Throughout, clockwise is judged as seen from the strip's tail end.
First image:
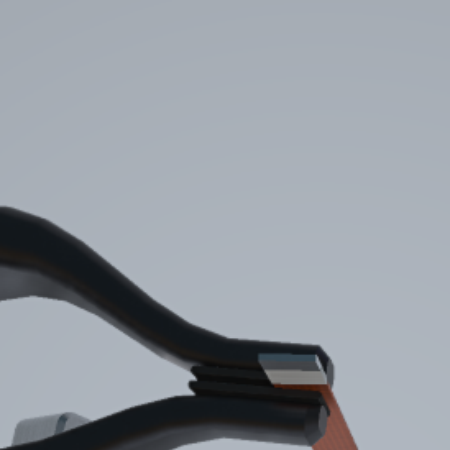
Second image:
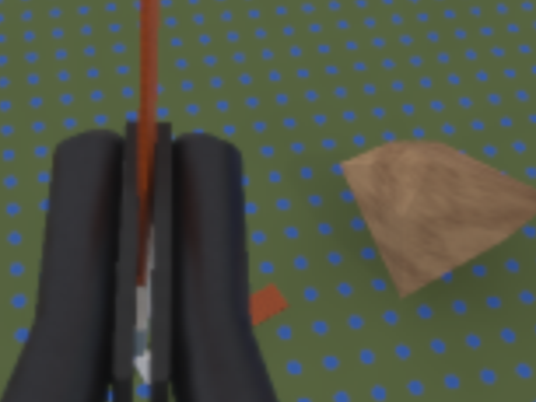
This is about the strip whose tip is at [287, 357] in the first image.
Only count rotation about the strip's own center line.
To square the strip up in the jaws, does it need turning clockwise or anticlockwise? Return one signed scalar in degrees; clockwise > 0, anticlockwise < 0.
-4
